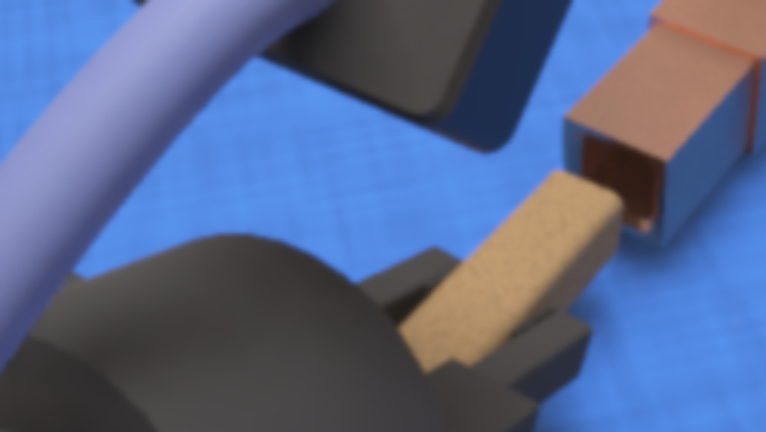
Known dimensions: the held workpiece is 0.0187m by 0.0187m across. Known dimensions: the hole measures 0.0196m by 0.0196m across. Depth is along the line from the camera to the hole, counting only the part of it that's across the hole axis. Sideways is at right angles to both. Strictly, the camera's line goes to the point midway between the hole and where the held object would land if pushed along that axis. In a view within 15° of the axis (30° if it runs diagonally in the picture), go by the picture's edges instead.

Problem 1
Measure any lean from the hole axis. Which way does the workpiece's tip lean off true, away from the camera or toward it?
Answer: Away
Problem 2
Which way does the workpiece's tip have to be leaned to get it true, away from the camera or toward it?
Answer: Toward
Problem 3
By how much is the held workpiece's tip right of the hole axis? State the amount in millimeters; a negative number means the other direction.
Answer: -0.2
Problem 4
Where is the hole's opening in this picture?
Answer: (613, 182)
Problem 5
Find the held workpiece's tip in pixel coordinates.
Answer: (584, 213)
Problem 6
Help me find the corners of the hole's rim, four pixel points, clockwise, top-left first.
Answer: (576, 134), (651, 167), (648, 229), (576, 197)
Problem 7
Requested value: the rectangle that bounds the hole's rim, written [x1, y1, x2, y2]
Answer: [576, 134, 651, 229]
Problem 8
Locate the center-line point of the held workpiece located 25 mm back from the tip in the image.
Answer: (525, 276)
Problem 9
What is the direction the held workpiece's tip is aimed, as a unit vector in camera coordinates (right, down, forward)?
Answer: [0.46, -0.50, 0.73]
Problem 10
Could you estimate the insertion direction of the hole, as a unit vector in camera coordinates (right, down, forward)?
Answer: [0.52, -0.57, 0.64]
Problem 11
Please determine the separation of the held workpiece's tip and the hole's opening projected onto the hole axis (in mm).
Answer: 11.8
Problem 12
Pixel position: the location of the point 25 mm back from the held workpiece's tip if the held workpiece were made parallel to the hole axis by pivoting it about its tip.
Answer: (520, 282)
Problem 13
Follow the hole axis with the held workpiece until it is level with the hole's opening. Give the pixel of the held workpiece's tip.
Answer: (612, 182)
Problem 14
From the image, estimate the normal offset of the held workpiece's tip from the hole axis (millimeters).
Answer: 0.3
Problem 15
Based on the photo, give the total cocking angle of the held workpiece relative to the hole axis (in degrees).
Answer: 6.8
